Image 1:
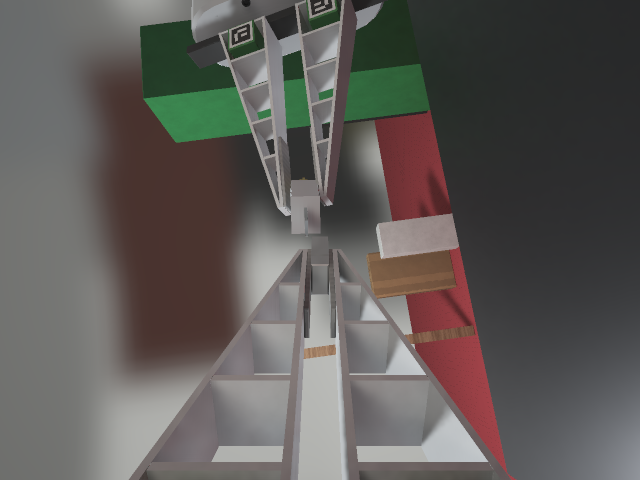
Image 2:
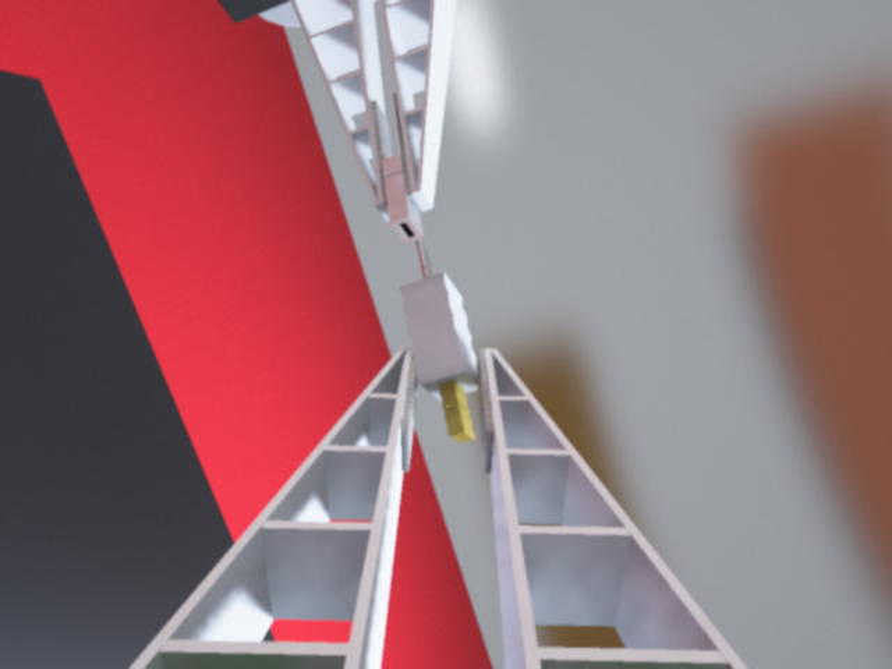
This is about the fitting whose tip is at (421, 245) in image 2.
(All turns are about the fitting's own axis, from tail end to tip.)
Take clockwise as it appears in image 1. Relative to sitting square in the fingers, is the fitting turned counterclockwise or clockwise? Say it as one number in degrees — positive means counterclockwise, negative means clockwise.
-18

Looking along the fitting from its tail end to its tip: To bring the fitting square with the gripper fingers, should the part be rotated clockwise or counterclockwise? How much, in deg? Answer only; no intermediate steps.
clockwise, 18°

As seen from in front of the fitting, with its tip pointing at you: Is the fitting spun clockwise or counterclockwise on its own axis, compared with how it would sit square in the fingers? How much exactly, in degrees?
clockwise, 18°

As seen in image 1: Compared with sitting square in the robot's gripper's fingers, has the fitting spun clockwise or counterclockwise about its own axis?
clockwise
